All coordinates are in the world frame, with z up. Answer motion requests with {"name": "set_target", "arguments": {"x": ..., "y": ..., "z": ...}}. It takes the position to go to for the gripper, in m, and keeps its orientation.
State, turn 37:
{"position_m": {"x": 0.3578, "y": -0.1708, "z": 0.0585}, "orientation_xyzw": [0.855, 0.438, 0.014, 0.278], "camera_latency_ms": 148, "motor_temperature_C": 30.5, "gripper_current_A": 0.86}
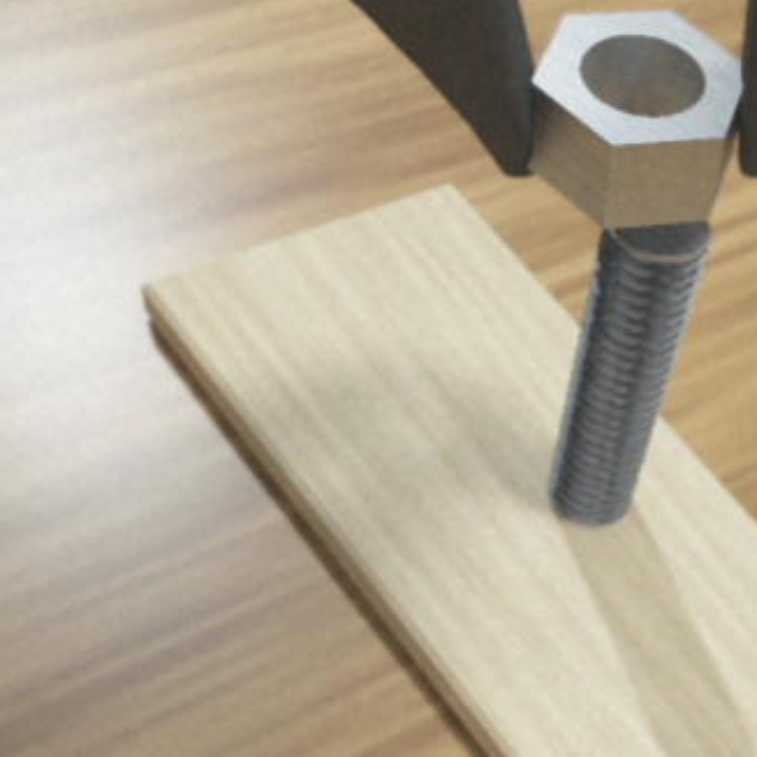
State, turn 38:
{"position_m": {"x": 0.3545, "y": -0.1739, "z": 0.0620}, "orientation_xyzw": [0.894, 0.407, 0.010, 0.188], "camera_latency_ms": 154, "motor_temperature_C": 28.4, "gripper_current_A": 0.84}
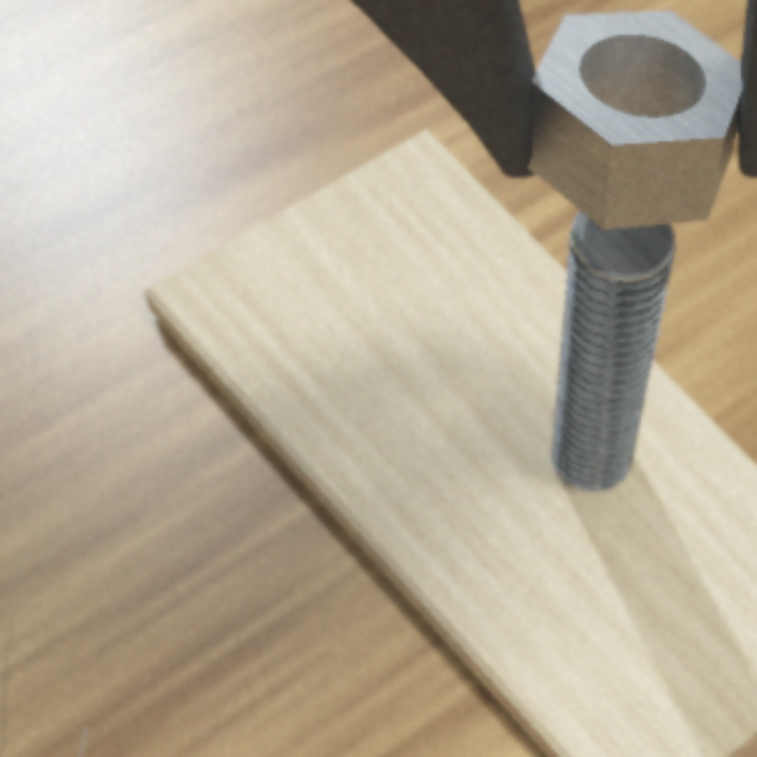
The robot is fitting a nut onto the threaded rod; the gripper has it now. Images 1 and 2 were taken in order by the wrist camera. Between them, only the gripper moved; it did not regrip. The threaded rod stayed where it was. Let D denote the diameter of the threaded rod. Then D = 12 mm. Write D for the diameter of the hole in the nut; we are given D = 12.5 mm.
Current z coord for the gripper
0.0620

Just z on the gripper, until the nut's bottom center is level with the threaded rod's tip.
{"name": "set_target", "arguments": {"x": 0.3545, "y": -0.1739, "z": 0.0536}}
